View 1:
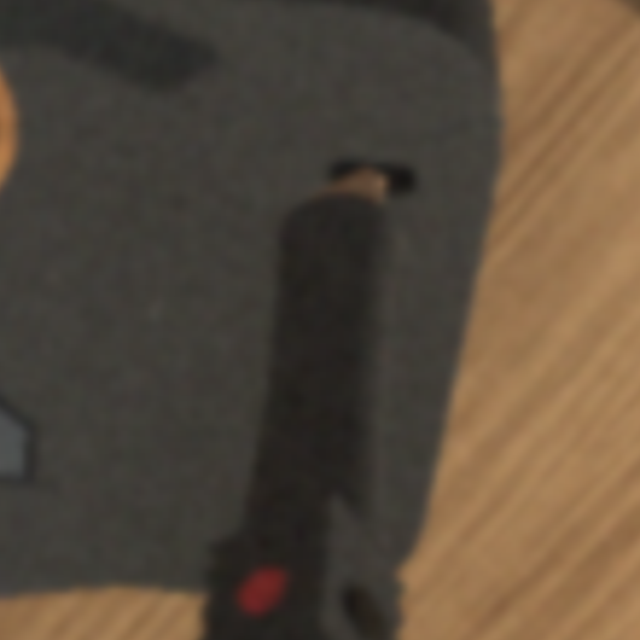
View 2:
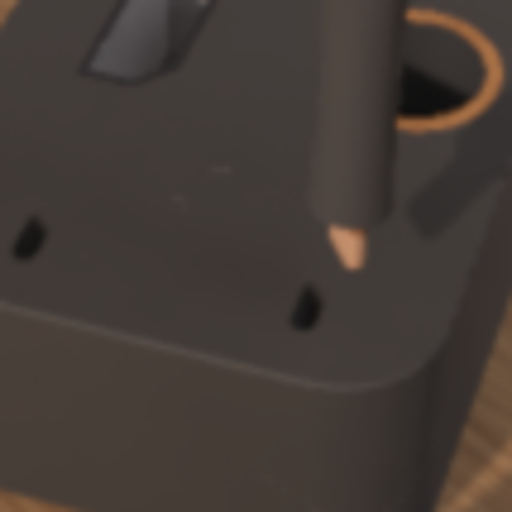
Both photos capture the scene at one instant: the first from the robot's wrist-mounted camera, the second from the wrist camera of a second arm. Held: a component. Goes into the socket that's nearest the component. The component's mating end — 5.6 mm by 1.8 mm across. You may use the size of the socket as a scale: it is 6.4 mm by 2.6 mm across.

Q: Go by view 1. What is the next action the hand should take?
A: Swing the component's rear end 2.1° right, pivoting on its tip. Roll it 38.7° clockwise, as seen from its rear end. Shift the component 0.19 cm right and 0.31 cm away from the camera. Then slide it straight in.
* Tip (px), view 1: [345, 191]
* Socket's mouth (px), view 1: [372, 177]
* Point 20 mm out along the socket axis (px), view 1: [371, 346]
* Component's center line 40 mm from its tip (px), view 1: [306, 591]
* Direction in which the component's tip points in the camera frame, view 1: [0.09, -0.56, 0.83]
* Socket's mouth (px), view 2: [309, 306]
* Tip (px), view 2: [347, 248]
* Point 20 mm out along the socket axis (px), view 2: [313, 156]
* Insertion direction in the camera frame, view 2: [-0.08, 0.74, 0.67]
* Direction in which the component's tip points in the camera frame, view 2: [-0.10, 0.76, 0.64]
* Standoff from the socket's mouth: 0.66 cm
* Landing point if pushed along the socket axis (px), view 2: [345, 296]
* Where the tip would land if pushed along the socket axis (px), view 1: [346, 140]
